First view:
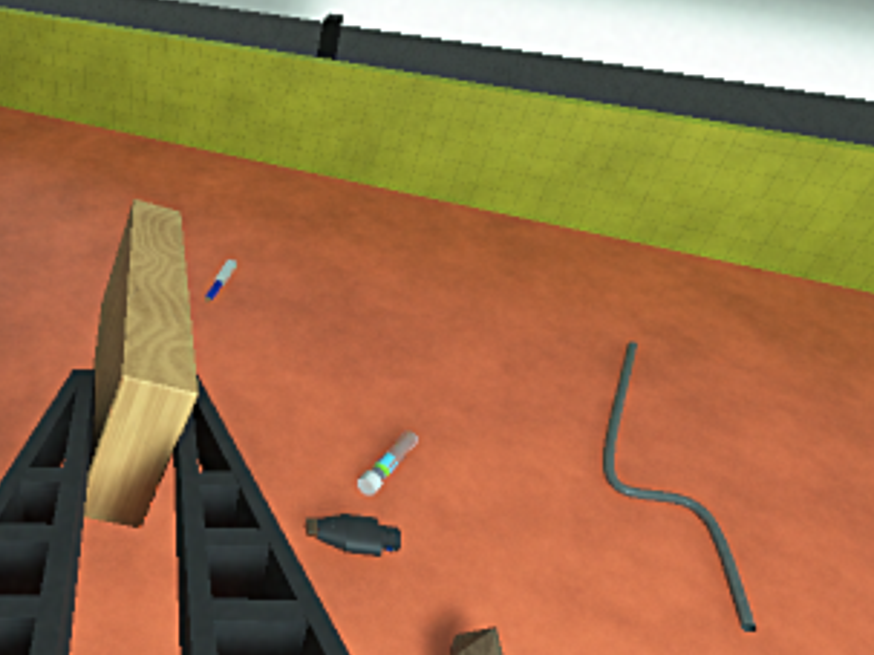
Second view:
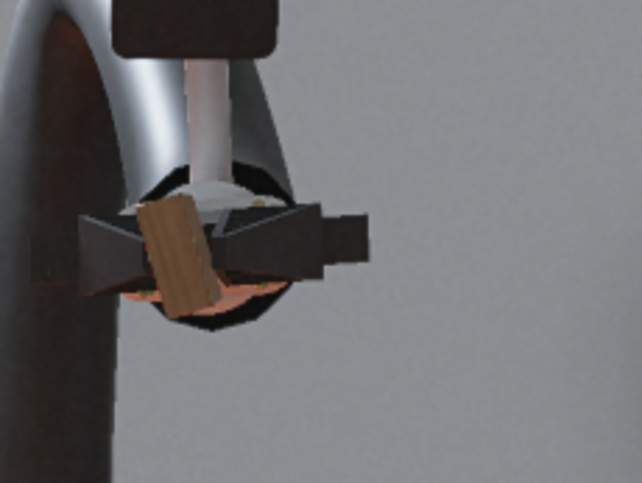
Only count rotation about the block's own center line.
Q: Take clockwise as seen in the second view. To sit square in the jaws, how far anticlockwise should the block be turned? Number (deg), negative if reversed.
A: -15

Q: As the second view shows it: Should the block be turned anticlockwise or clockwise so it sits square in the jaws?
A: Clockwise
